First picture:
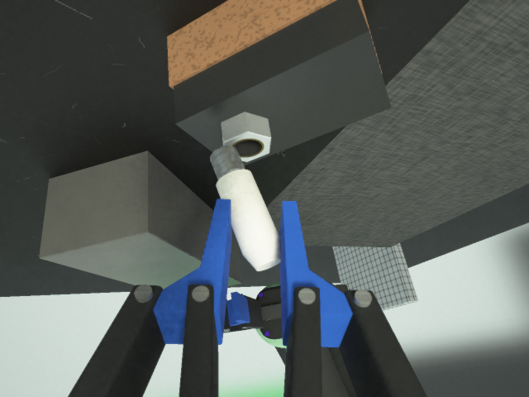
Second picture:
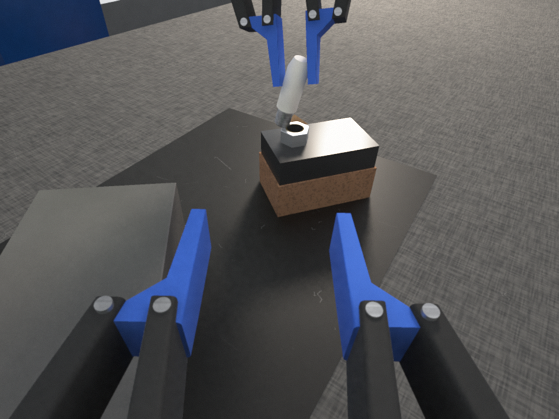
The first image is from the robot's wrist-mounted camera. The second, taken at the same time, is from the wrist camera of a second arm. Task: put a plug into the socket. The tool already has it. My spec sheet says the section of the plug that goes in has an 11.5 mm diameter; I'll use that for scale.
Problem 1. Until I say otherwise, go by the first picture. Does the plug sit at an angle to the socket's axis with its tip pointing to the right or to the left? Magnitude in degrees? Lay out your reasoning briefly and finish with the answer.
Tip at (222, 151)
30 mm back along its center line: (248, 216)
If it were straight, that would be at (229, 220)
The difference has a component of 19.6 px to the right
At about 2.72 px/mm, that's 19.6 / 2.72 = 7.2 mm
Its rear end leans asin(7.2 / 30) = 14° that way, so its tip points to the left
Answer: Left, 14°

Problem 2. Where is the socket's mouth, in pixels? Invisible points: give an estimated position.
(247, 148)

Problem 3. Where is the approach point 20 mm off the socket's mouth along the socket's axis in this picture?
(253, 191)

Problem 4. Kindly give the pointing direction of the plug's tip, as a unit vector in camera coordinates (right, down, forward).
[-0.37, -0.85, 0.38]

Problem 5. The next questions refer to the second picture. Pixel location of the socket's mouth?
(295, 128)

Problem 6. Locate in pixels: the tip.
(281, 124)

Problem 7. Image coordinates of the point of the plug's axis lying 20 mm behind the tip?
(288, 100)

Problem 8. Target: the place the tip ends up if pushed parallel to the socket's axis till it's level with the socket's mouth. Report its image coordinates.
(281, 125)

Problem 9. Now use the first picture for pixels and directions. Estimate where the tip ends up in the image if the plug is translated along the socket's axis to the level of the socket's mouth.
(221, 149)

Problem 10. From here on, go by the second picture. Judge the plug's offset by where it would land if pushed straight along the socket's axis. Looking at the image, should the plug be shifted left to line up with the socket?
No

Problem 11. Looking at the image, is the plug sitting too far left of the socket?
Yes
